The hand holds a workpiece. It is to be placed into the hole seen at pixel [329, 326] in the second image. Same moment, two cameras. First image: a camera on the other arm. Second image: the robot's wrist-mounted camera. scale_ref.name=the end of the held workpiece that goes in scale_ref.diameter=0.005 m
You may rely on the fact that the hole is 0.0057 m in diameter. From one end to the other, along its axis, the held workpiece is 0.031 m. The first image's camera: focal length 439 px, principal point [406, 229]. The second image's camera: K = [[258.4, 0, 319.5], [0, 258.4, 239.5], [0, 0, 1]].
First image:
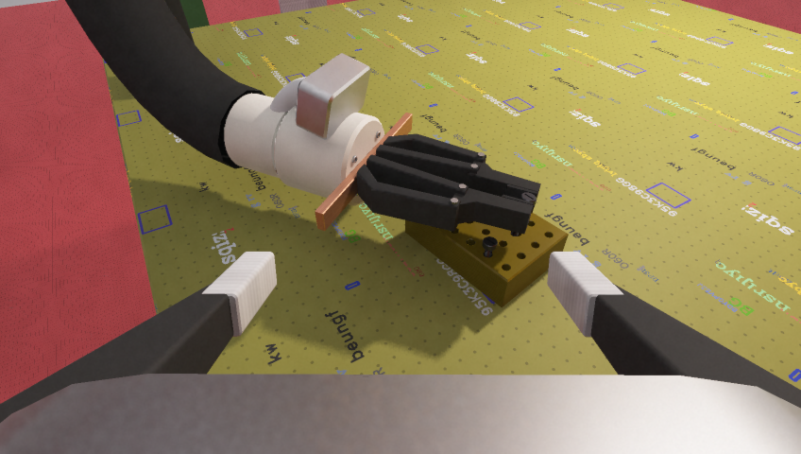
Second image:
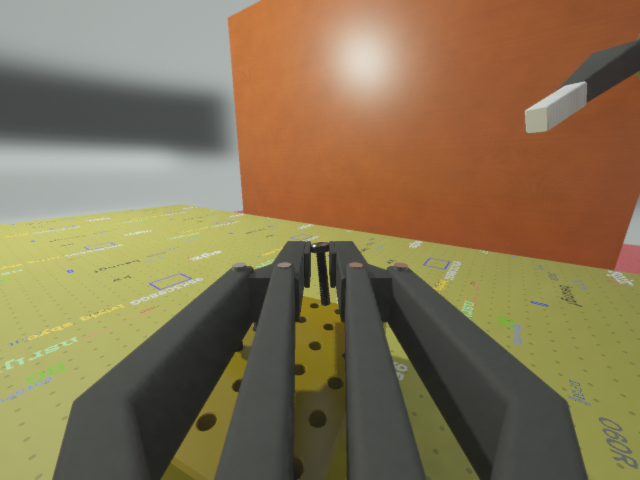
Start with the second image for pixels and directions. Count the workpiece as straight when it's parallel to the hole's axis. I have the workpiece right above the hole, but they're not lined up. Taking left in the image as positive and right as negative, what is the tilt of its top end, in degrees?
6°

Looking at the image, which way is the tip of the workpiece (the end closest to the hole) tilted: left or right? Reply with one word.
right

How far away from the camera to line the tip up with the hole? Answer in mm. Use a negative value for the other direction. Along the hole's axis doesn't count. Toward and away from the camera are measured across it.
-6

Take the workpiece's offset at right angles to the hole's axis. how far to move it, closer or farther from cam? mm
closer, 6 mm

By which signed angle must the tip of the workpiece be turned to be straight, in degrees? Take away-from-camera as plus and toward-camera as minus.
+6°

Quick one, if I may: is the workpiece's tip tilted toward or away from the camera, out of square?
Toward
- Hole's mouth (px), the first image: [502, 243]
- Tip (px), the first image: [513, 234]
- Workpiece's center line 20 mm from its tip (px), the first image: [523, 210]
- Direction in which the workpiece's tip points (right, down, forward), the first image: [-0.14, 0.75, 0.64]
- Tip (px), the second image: [325, 304]
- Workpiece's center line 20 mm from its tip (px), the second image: [321, 265]
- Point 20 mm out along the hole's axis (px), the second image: [329, 289]
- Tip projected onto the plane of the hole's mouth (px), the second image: [325, 320]
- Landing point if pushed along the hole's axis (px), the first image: [511, 244]
